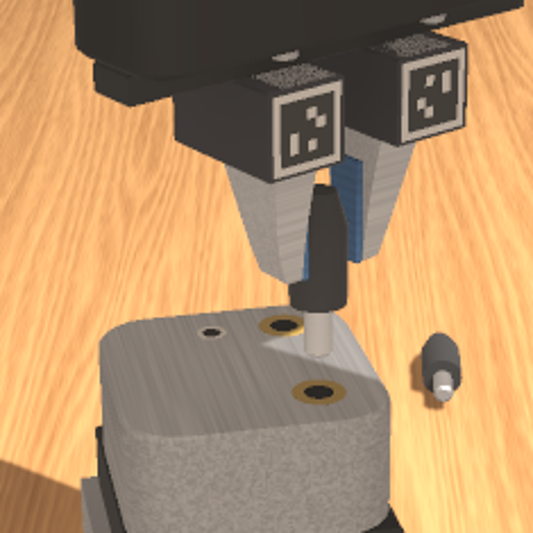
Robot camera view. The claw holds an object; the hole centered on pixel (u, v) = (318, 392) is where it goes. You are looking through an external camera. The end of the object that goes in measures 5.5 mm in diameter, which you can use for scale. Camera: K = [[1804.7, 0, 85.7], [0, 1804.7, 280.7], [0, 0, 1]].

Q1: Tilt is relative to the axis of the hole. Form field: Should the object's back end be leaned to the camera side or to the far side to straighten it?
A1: The back end should be leaned 4° to the camera side.
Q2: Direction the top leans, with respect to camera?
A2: Away from the camera.
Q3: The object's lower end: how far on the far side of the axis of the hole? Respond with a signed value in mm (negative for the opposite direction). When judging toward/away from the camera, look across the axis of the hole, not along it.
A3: -14.6
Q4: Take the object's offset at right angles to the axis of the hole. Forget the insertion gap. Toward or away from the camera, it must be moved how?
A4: Away from the camera
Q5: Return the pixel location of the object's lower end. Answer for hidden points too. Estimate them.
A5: (318,354)
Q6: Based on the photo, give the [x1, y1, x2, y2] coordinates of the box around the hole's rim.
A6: [304, 385, 333, 399]
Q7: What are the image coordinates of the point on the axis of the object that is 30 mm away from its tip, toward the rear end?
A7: (317,210)
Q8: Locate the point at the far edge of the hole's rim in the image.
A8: (318,385)
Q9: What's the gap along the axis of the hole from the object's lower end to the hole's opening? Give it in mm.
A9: 16.2 mm
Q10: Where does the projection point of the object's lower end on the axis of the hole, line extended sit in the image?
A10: (318,322)
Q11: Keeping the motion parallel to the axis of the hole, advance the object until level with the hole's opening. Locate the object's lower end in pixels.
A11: (318,425)
